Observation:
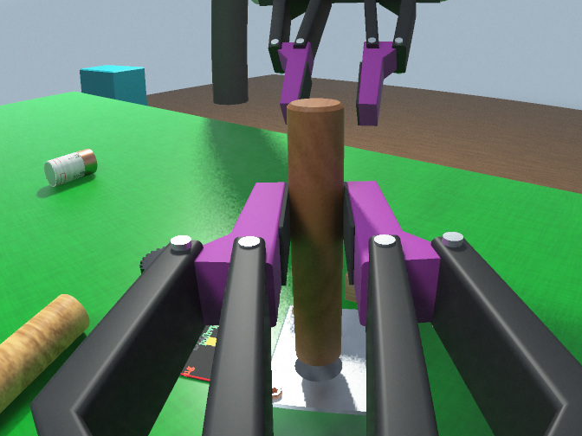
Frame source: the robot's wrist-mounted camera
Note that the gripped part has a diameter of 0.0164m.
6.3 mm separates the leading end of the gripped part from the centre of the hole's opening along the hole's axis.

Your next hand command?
It's lined up and straight, so slide it straight in.
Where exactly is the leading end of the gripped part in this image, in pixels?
(318, 353)
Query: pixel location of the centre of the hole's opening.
(318, 365)
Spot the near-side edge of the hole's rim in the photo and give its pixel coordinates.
(318, 381)
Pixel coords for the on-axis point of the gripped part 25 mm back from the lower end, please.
(317, 298)
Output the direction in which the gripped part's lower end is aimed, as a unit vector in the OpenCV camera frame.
[0.01, 0.96, 0.27]
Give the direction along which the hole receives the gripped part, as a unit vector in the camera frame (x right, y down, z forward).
[0.01, 0.96, 0.27]
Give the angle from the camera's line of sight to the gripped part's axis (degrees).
48
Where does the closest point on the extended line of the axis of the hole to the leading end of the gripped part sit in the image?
(318, 353)
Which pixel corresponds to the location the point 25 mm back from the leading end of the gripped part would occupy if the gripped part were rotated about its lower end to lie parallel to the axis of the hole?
(317, 298)
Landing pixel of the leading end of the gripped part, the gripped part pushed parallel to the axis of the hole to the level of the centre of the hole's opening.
(318, 365)
